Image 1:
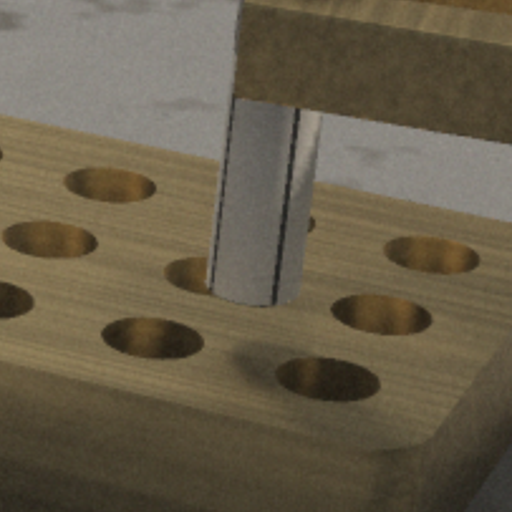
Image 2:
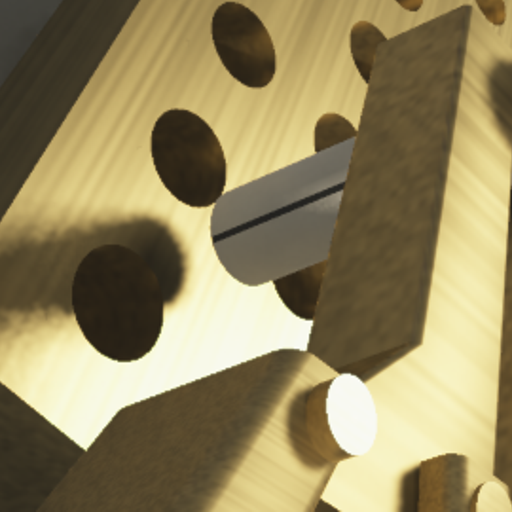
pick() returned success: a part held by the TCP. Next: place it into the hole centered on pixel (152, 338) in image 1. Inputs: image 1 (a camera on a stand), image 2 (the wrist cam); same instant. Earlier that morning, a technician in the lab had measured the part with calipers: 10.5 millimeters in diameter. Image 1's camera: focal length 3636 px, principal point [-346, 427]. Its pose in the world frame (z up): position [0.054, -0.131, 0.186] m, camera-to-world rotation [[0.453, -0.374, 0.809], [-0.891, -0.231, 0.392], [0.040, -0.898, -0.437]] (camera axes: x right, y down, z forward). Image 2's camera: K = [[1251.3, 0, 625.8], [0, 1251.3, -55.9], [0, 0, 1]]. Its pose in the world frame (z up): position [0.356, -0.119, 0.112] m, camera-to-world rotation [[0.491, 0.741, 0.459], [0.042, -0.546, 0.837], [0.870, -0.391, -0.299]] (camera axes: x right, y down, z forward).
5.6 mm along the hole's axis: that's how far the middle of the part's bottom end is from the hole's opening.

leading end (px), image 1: [252, 289]
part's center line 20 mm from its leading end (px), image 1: [273, 123]
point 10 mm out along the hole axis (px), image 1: [161, 256]
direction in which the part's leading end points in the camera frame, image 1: [-0.04, 0.90, 0.44]
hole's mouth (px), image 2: [190, 157]
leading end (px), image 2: [242, 238]
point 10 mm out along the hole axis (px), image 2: [260, 126]
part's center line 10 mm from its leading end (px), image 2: [317, 207]
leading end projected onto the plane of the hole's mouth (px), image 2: [202, 255]
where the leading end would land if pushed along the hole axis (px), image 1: [247, 335]
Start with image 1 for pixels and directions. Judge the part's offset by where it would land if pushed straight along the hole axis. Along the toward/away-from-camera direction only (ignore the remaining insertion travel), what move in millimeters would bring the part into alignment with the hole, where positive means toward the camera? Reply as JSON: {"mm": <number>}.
{"mm": 3.8}
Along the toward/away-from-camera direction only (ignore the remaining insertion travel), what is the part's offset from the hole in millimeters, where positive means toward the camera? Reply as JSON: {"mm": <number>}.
{"mm": -3.8}
